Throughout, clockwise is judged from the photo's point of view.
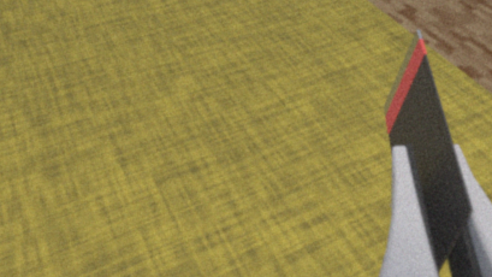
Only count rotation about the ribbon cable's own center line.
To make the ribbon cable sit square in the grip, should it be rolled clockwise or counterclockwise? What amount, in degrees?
19 deg counterclockwise
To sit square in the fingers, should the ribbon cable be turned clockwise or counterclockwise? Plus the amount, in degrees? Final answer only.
19 deg counterclockwise
